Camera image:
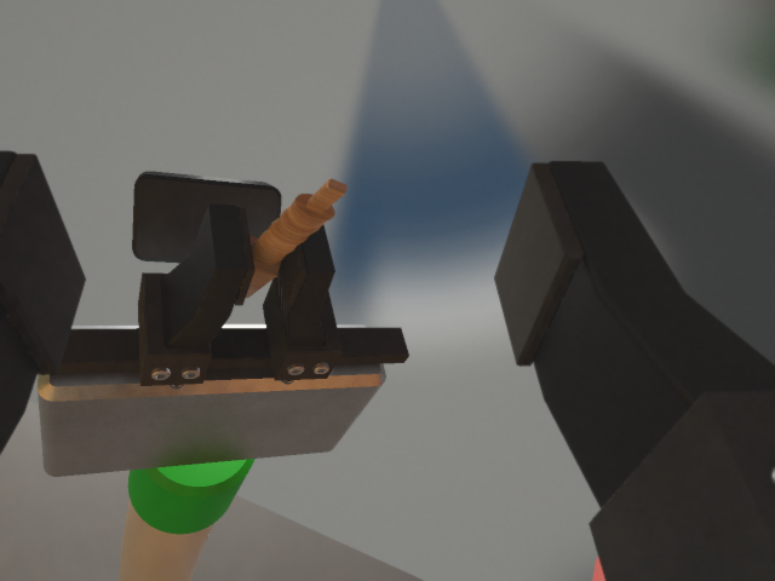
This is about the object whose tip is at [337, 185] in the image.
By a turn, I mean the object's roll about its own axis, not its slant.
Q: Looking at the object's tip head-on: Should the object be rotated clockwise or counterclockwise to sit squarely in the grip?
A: Counterclockwise
